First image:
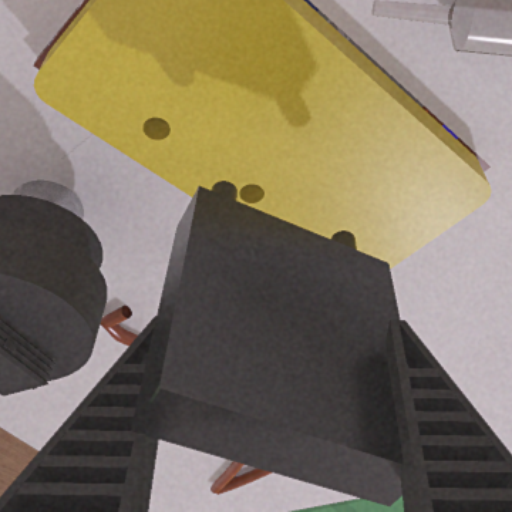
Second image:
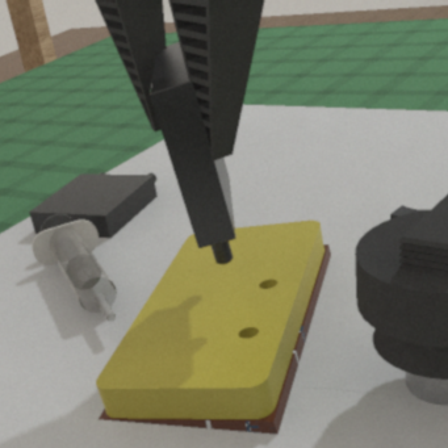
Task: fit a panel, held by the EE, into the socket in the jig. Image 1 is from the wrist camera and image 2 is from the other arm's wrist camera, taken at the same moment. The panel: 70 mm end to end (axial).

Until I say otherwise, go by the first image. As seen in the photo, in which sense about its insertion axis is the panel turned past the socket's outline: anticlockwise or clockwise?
anticlockwise

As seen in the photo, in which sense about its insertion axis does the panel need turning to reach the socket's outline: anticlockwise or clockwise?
clockwise

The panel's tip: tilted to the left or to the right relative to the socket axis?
right

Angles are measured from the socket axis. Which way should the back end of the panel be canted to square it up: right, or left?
It should be canted right.

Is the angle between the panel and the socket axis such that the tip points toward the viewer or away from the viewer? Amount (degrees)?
away, 4°

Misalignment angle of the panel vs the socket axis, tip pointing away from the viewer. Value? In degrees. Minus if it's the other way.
+4

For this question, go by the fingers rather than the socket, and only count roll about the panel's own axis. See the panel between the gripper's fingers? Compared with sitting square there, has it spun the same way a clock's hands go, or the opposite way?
It has spun the same way as a clock's hands, by 26°.

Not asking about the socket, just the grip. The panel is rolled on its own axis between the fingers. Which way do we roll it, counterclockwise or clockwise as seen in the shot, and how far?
Counterclockwise, 26°

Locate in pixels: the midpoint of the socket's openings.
(206, 162)

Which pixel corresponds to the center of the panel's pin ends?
(285, 215)

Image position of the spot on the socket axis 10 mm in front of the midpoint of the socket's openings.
(204, 184)

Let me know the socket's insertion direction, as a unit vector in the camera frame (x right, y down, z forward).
[-0.05, -0.61, 0.79]

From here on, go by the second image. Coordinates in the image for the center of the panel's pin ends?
(223, 238)

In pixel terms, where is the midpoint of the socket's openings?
(258, 307)

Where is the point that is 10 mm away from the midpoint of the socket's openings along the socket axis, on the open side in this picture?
(254, 284)

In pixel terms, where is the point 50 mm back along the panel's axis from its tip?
(188, 118)

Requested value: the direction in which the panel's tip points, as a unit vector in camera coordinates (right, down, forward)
[0.30, 0.77, 0.57]

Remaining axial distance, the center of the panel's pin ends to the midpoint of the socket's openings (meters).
0.0225 m

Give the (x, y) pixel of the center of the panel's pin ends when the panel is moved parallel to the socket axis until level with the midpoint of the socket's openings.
(234, 287)

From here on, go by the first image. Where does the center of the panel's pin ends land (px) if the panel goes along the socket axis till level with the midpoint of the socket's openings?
(282, 164)

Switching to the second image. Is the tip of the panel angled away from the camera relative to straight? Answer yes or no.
yes

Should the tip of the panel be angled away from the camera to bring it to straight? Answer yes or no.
no
